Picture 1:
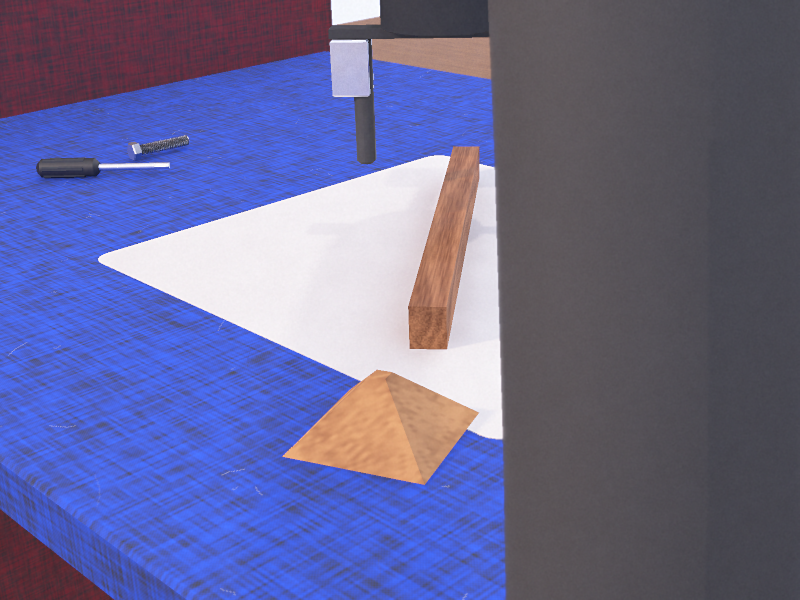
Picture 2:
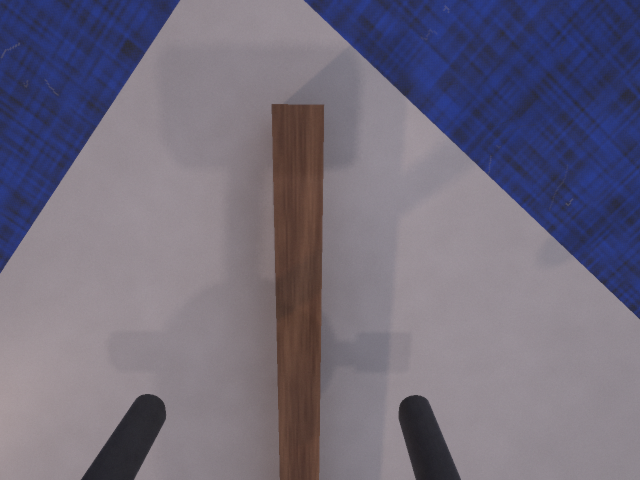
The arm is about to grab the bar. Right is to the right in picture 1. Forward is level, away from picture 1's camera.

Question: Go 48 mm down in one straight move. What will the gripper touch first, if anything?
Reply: The table
